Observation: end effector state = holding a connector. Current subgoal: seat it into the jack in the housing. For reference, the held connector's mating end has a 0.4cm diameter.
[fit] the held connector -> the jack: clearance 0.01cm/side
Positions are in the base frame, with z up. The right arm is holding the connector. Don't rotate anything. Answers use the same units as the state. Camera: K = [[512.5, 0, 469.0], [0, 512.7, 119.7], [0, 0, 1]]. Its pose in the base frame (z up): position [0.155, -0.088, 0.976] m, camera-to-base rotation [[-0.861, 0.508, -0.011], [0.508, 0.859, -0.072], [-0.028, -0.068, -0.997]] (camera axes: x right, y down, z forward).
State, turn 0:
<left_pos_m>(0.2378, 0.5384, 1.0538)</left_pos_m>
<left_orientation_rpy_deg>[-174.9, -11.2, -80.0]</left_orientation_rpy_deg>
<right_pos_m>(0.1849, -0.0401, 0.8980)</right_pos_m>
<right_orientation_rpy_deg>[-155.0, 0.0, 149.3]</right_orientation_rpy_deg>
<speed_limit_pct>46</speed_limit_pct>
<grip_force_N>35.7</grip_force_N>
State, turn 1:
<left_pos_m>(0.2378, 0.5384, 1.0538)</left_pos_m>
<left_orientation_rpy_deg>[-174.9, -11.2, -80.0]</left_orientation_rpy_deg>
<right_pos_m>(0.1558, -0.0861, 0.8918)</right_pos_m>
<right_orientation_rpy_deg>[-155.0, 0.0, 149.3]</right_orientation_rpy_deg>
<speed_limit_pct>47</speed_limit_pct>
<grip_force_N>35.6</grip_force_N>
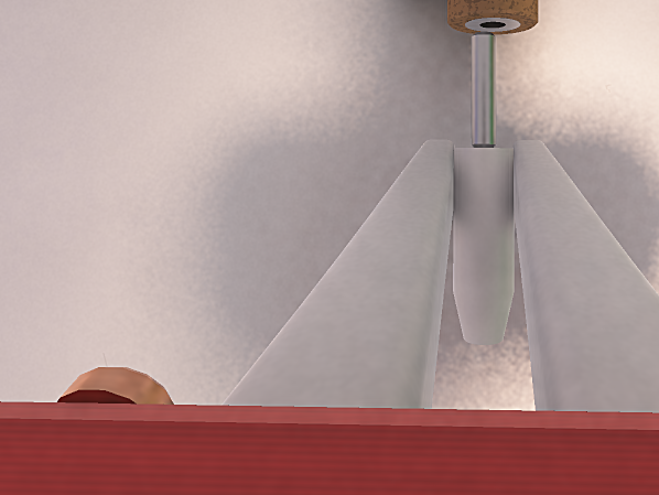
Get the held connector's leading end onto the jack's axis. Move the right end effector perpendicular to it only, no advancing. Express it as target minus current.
(-0.0012, 0.0007, -0.0018)
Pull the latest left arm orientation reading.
[-174.9, -11.2, -80.0]
